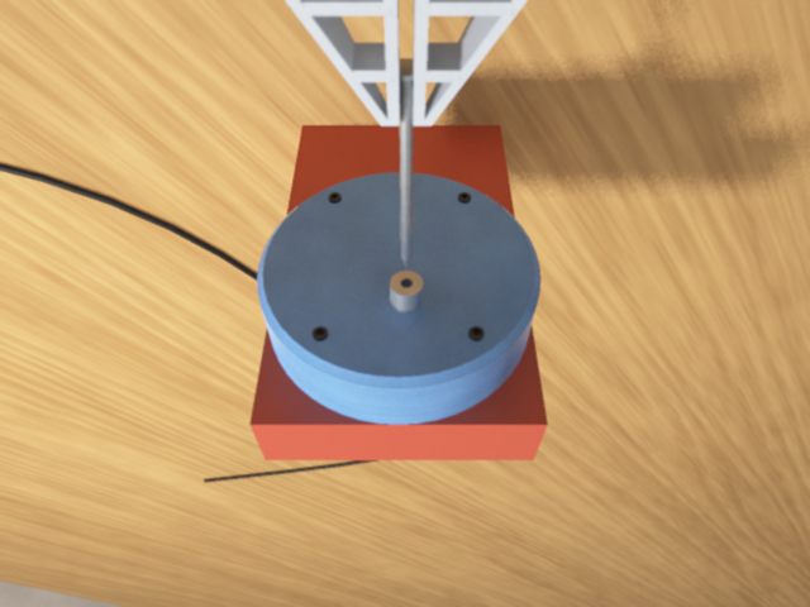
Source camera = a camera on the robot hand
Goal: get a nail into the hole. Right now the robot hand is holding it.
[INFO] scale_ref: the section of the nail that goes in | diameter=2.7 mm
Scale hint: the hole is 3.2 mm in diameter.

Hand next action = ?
It's lined up and straight, so slide it straight in.

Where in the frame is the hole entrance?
(406, 283)

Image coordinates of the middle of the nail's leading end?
(406, 267)

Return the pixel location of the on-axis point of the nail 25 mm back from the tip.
(406, 192)

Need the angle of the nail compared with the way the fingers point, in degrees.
0

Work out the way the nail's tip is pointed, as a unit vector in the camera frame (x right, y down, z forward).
[0.00, 0.62, 0.79]

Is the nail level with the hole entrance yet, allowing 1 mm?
No

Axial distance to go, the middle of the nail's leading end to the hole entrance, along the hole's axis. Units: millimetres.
7 mm

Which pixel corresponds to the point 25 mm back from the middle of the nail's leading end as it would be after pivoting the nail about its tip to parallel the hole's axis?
(406, 191)

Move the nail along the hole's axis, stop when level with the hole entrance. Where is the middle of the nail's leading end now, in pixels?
(406, 283)

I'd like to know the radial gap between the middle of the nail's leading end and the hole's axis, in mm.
0

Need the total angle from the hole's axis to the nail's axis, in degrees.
0
